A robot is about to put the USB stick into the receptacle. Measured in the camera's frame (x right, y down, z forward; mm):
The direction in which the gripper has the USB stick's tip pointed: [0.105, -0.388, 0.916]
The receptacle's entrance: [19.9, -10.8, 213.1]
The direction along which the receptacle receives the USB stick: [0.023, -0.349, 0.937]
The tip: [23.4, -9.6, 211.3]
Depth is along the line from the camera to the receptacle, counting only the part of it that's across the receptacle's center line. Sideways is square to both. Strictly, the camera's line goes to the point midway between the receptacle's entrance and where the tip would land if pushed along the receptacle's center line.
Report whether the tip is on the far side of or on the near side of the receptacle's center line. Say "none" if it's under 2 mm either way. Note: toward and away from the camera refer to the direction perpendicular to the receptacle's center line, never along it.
none
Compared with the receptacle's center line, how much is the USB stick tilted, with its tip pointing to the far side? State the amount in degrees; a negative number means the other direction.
-1.2
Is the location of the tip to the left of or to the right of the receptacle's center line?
right
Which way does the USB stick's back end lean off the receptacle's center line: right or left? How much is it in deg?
5.2 degrees left
